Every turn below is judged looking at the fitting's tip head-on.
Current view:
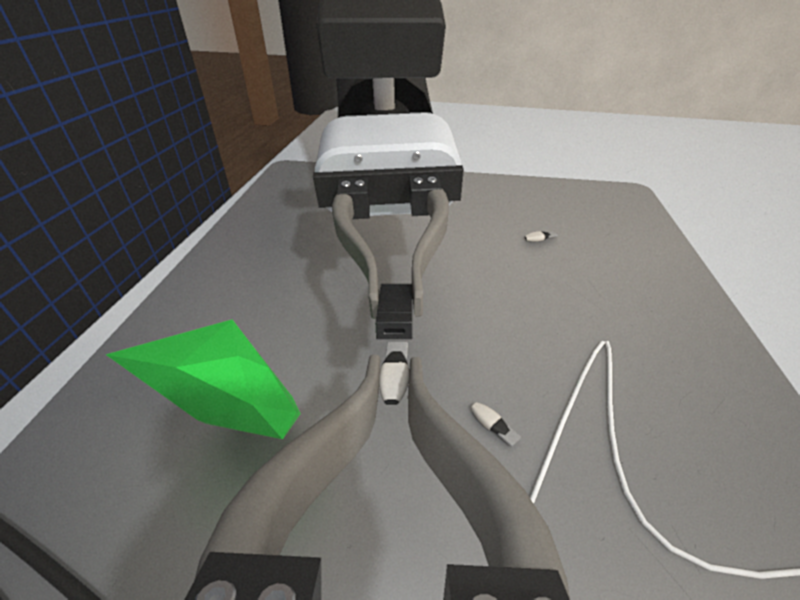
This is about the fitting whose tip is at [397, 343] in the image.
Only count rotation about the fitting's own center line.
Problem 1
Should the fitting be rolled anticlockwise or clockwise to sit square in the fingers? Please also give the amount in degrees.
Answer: 7° anticlockwise
